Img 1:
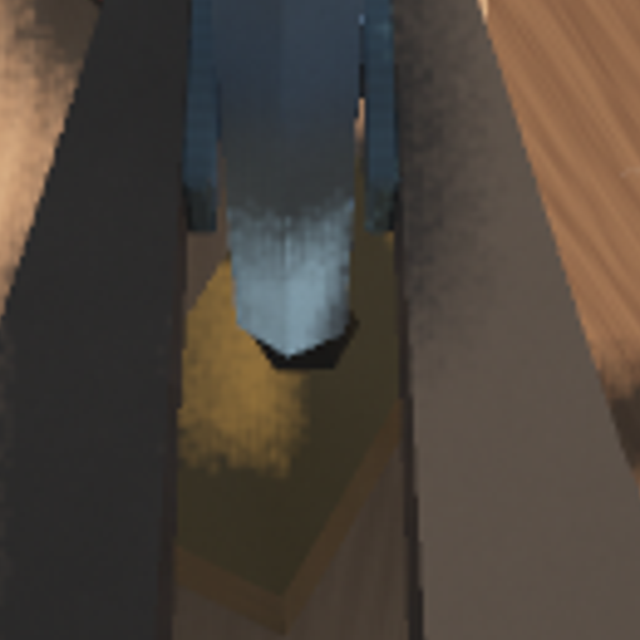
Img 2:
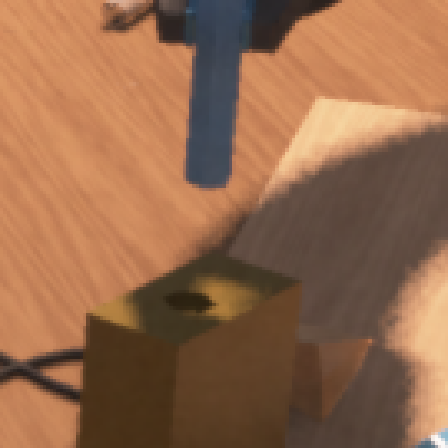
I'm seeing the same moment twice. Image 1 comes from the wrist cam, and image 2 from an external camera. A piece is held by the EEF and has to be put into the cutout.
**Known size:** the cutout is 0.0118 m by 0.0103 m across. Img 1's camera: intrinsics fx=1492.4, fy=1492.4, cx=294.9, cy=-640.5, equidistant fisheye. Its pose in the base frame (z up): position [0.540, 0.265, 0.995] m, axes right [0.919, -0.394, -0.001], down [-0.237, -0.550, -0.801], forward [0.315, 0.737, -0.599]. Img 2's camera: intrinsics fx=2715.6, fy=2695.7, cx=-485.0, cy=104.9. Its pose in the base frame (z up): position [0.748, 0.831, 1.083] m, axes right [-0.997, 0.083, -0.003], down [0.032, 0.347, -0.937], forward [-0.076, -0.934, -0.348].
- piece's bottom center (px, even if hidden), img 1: [293, 305]
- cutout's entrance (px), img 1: [302, 325]
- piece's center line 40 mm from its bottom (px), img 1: [291, 61]
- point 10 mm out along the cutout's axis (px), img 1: [303, 298]
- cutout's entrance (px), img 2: [189, 301]
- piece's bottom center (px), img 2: [207, 180]
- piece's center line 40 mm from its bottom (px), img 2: [221, 14]
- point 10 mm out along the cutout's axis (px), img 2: [193, 259]
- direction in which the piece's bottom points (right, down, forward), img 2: [0.05, 0.88, 0.47]
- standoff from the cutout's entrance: 26.6 mm
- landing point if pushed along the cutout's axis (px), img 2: [196, 291]
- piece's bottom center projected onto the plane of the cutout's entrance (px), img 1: [294, 376]
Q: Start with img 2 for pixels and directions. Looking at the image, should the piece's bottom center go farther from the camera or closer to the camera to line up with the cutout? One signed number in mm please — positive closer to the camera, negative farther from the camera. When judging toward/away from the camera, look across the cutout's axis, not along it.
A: 5.7
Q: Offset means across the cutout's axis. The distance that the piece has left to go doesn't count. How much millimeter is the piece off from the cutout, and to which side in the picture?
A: 1.2 mm to the right
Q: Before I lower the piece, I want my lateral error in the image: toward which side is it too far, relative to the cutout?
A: The right.
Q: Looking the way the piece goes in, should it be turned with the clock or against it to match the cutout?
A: With it
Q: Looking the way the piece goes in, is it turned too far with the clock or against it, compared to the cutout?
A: Against it
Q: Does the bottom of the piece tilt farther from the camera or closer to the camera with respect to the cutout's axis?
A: farther
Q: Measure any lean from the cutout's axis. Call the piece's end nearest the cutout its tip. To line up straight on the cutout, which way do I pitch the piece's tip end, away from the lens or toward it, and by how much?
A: Toward the lens, 8°
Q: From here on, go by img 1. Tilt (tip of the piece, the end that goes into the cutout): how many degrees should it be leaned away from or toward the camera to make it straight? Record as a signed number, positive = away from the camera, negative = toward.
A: 8°
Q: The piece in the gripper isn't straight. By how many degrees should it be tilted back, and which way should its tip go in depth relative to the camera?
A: 8°, tip away from the camera
